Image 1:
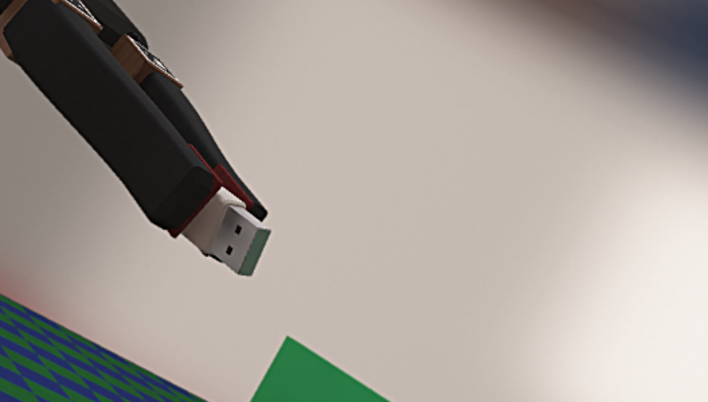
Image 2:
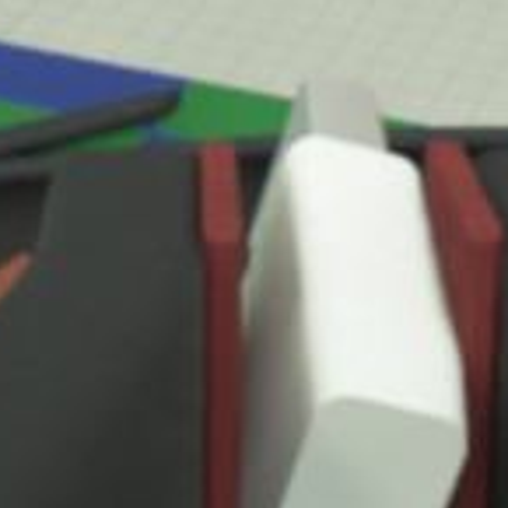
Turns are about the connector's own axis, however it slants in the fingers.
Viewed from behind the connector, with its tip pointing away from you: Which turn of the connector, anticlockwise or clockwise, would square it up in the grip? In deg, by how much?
anticlockwise, 16°
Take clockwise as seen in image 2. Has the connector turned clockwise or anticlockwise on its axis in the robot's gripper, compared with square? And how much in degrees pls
clockwise, 16°
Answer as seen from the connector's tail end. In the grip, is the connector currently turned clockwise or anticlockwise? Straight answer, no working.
clockwise
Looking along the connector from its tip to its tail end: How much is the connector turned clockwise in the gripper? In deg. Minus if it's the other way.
-16
